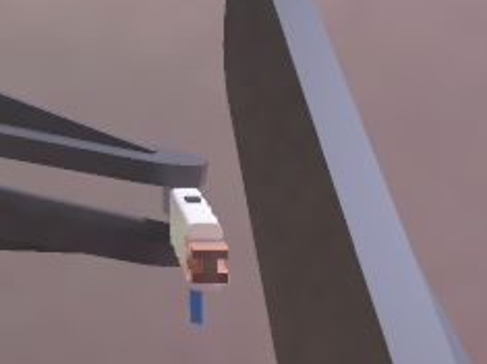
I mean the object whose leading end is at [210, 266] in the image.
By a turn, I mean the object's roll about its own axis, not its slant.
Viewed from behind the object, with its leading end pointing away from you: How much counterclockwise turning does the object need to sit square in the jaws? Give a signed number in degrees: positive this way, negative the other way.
9

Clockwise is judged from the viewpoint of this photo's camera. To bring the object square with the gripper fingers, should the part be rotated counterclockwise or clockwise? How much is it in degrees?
9° clockwise
